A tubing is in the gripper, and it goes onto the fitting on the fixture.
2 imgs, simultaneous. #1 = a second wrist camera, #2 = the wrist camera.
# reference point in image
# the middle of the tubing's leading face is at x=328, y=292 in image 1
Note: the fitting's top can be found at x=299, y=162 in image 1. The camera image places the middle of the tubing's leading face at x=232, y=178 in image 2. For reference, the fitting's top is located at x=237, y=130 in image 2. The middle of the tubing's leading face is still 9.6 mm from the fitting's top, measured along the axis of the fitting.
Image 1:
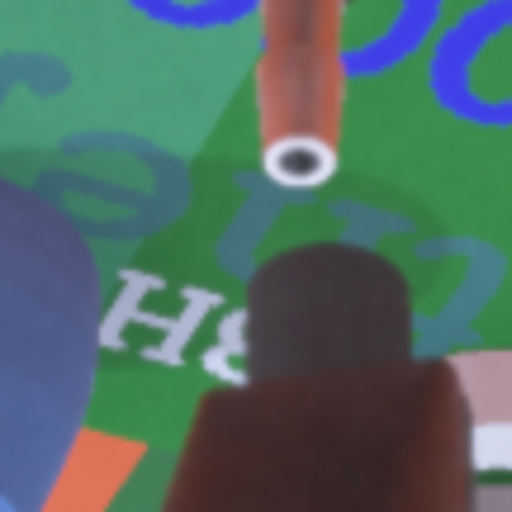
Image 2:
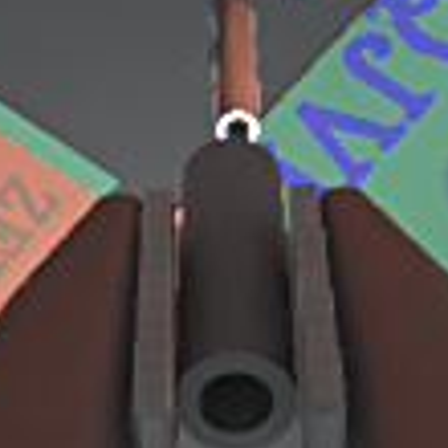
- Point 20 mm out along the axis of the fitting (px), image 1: x=294, y=473
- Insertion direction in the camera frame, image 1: [0.00, -0.84, 0.54]
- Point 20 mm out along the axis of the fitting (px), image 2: x=246, y=278
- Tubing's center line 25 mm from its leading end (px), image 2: x=235, y=396
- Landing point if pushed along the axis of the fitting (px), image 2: x=229, y=113
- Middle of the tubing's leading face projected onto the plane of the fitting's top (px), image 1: x=329, y=148
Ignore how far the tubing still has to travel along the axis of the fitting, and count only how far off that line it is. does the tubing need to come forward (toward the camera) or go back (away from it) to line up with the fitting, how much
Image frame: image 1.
back, 1 mm
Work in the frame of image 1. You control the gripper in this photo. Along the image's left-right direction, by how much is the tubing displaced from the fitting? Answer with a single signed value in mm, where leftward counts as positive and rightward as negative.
-2 mm
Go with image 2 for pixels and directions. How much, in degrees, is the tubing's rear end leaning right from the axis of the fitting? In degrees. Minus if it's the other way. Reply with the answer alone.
-1.0
